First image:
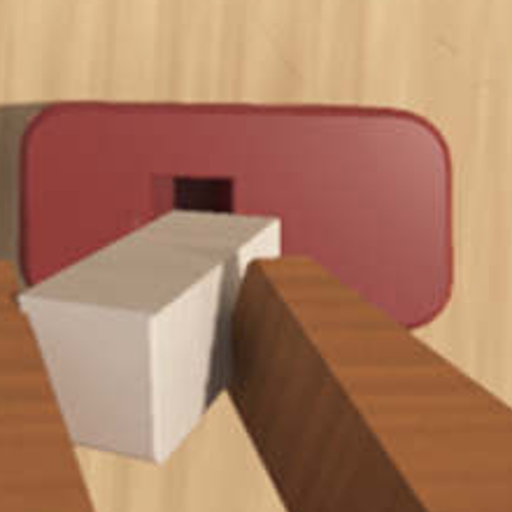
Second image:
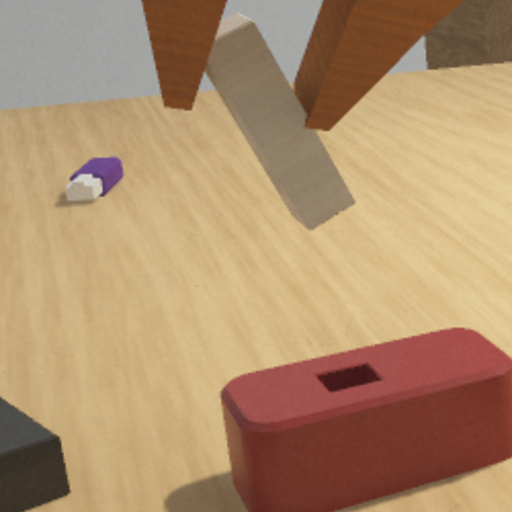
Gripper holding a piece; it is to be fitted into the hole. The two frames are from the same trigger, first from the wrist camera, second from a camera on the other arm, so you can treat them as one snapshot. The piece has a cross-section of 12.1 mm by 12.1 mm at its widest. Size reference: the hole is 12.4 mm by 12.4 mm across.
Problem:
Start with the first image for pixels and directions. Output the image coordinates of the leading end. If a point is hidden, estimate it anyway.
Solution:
[227, 263]
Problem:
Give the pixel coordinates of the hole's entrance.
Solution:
[191, 216]
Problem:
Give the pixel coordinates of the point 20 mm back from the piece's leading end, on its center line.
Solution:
[179, 302]
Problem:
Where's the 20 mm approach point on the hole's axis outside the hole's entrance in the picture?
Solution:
[210, 234]
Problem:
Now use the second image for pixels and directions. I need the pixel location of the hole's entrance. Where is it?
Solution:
[348, 376]
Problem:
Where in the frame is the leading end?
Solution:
[324, 210]
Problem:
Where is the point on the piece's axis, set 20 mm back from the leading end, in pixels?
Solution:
[281, 137]
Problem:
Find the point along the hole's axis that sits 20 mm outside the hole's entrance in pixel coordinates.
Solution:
[340, 298]
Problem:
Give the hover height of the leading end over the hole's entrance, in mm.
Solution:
41.8
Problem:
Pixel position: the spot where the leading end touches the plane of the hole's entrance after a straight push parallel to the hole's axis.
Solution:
[343, 378]
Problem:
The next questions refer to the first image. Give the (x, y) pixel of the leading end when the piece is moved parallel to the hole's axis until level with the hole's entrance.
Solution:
[182, 218]
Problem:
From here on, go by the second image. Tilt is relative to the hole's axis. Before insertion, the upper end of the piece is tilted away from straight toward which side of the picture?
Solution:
Left
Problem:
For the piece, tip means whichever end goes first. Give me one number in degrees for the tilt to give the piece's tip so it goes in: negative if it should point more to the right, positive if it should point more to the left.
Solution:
+21°
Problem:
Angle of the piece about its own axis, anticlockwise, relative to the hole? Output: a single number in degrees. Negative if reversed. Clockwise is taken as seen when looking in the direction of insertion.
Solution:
1
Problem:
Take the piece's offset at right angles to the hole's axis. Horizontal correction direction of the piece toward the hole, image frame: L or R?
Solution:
R
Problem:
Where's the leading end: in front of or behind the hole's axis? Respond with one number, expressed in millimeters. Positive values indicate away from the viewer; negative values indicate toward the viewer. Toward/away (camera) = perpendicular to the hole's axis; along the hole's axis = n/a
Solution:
-0.7
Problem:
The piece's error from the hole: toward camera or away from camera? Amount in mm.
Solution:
Toward camera, 0.7 mm.
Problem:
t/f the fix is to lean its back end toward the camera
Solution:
false
